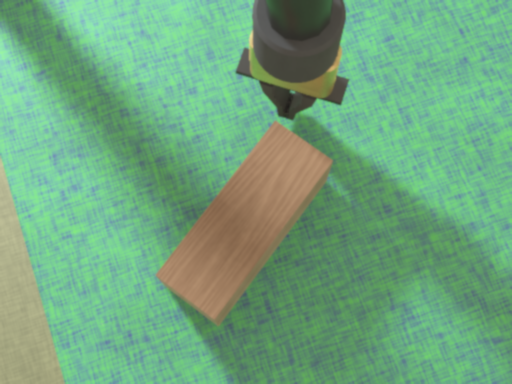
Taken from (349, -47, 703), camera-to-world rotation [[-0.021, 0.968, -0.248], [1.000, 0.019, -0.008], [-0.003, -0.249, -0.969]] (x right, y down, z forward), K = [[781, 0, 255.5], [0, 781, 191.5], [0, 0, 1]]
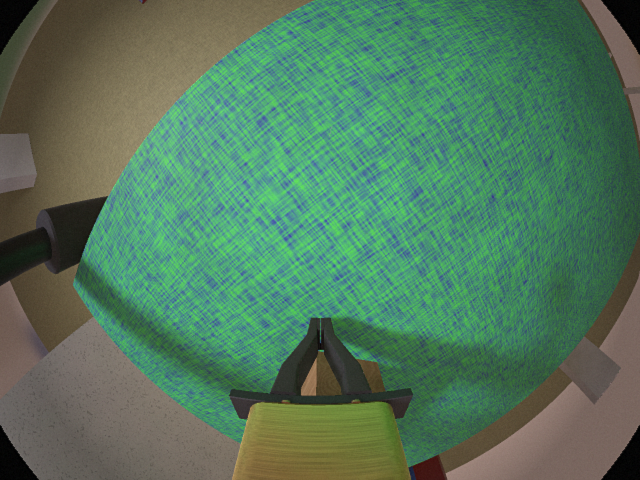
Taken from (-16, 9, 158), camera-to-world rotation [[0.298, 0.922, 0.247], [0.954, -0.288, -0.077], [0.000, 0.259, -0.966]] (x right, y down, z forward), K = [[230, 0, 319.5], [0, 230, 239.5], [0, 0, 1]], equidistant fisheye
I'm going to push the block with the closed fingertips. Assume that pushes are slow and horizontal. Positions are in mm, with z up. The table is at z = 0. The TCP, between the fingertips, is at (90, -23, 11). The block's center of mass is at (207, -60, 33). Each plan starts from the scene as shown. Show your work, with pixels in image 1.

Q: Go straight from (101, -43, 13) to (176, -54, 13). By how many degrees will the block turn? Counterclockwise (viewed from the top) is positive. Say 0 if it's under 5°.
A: Center of mass: (246, 224)
Path: (267, 118) to (253, 196)
Looking along the push, its line passes 1 mm left of the center of mass.
The fingertip meets that side 63° from head-on, so it slides along it, and the force ends up left of the center of mass.
That turns it clockwise.
Answer: -6

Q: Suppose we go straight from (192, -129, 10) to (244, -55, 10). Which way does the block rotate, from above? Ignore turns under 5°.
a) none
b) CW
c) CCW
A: Center of mass: (246, 224)
Path: (171, 212) to (250, 271)
Looking along the push, its line passes 28 mm right of the center of mass.
Pushing on the right turns it counterclockwise.
Answer: c
